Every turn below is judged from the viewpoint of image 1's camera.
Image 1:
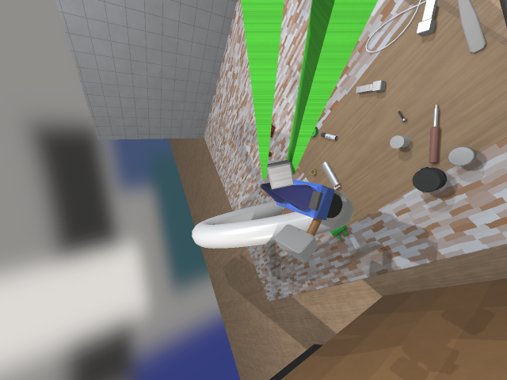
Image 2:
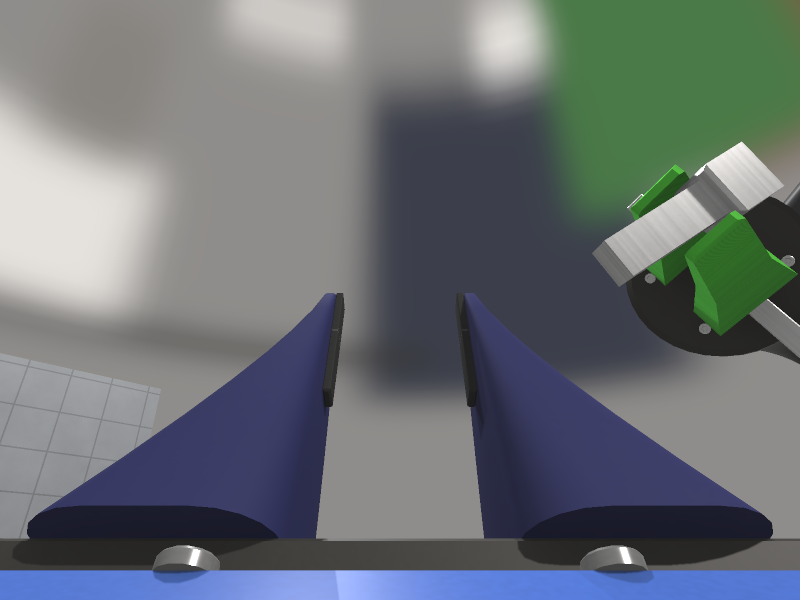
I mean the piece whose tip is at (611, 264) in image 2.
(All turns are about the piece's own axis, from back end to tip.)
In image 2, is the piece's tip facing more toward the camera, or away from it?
Toward
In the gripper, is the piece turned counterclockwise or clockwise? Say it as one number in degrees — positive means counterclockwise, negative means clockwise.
13
